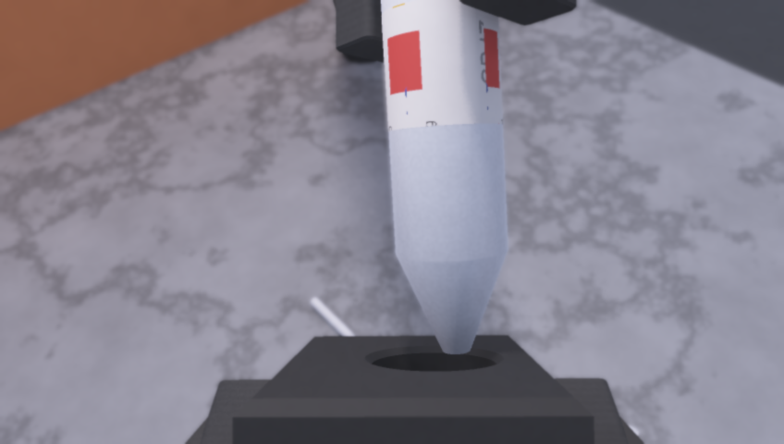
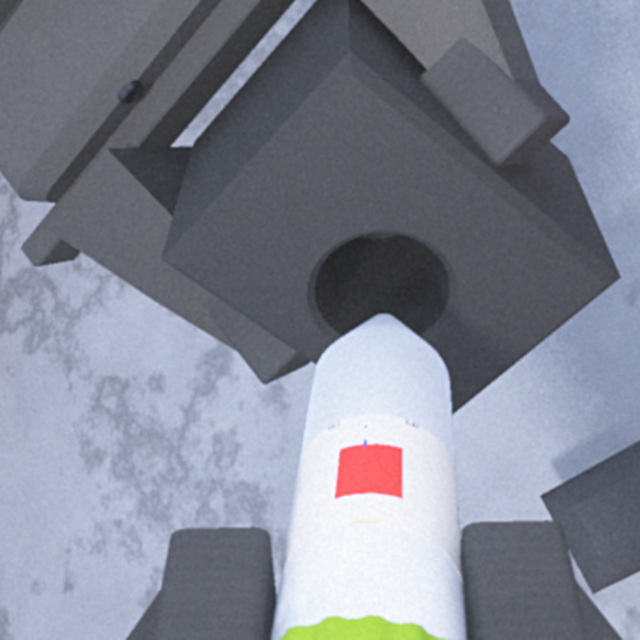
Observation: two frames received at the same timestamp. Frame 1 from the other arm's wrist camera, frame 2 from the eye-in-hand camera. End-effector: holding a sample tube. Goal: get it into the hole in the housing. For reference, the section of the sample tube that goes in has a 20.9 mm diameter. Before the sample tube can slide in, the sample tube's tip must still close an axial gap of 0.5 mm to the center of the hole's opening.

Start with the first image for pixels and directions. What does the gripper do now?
Swing the sample tube's rear end 2 deg right and 7 deg to the far side, pivoting on its tip. Move the sample tube 4.2 mm left and 4.6 mm to the near side. Then slide it straight in.
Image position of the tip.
[456, 350]
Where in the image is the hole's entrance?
[433, 357]
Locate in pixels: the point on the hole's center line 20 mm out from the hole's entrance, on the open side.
[432, 247]
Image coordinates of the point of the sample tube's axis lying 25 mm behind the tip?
[449, 218]
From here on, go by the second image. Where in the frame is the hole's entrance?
[382, 295]
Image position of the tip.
[384, 327]
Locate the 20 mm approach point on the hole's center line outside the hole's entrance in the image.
[387, 370]
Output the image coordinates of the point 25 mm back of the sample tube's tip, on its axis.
[380, 410]
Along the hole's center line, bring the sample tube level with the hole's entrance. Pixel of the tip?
[383, 325]
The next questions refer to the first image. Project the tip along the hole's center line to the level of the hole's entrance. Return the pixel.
[456, 352]
